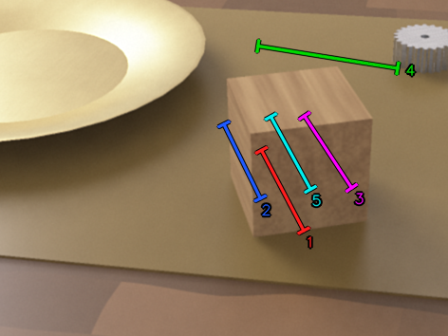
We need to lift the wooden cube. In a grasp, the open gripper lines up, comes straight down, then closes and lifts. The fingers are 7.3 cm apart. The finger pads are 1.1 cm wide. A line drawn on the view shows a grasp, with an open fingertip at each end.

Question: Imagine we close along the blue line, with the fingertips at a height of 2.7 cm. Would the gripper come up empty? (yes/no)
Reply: no
